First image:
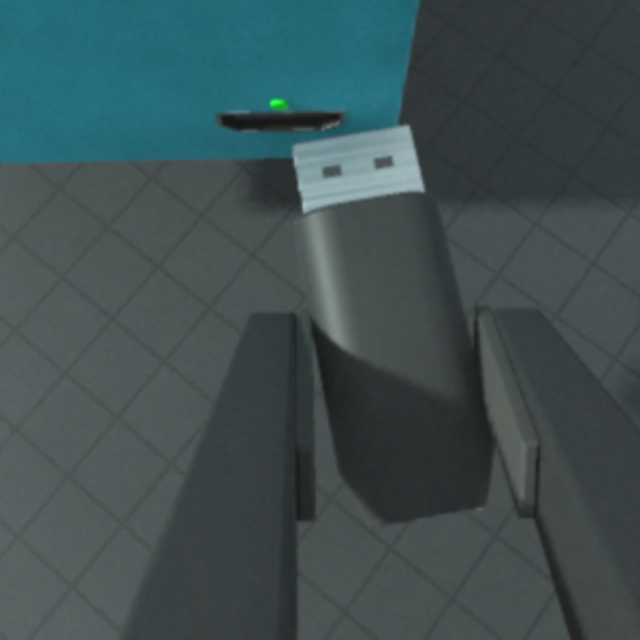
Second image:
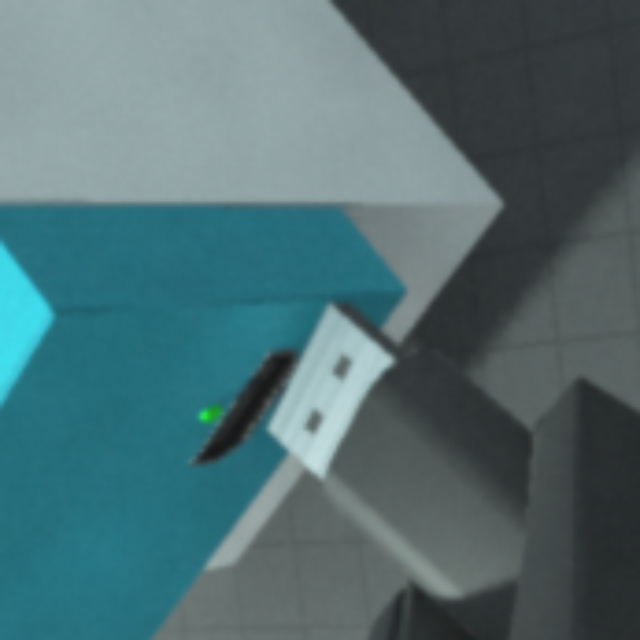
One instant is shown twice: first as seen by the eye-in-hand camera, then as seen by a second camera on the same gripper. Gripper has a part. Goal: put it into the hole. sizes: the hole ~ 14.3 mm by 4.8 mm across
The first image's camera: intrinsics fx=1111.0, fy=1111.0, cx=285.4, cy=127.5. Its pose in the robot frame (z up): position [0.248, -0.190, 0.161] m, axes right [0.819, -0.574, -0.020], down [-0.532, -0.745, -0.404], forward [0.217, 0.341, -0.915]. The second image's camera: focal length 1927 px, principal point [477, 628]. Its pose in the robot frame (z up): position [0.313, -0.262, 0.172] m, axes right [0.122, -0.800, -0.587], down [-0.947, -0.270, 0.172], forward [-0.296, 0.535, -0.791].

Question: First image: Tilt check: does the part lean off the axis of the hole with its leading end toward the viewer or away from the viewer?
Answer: toward

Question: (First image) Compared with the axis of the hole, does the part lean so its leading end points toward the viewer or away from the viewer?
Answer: toward

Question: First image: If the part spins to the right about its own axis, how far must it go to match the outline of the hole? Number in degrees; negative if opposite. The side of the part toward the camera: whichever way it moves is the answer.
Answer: 0

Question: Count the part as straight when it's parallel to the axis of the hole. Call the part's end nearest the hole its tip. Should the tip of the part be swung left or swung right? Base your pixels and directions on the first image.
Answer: It should be swung right.

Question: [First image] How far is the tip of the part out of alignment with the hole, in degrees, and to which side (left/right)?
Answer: 9 degrees, left
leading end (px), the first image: [350, 140]
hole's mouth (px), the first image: [280, 121]
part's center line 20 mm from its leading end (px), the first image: [384, 301]
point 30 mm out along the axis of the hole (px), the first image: [283, 370]
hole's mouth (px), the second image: [249, 407]
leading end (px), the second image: [312, 364]
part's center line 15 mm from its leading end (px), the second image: [425, 464]
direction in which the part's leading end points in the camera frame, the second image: [-0.69, -0.64, 0.33]
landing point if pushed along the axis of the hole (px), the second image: [296, 344]
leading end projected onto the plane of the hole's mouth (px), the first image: [349, 121]
